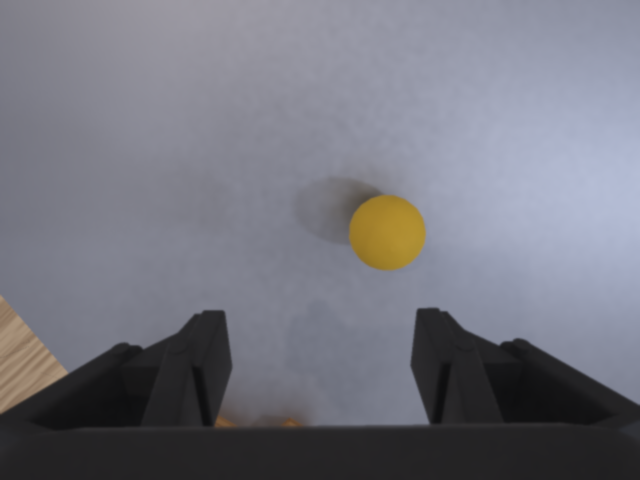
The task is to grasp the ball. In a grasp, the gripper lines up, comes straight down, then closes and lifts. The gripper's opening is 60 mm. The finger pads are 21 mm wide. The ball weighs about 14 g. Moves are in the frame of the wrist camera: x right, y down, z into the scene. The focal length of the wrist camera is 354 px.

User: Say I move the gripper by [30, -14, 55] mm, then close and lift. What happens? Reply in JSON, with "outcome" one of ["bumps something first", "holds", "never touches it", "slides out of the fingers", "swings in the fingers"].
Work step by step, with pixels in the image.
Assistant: Open fingertips: [320, 279] and [444, 278]
Their height above the table: 21 mm
Way in: clear.
The fingers overlap it by 9 mm from their tips.
They meet a corner or a slope.
That's too steep for friction to hold.
Answer: {"outcome": "slides out of the fingers"}

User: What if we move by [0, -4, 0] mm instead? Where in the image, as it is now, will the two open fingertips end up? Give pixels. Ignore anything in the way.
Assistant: [229, 326] and [412, 324]

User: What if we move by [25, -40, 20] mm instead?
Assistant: [307, 220] and [463, 219]

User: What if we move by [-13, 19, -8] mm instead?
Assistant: [181, 409] and [377, 407]

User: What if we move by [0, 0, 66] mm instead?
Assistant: [262, 303] and [379, 302]
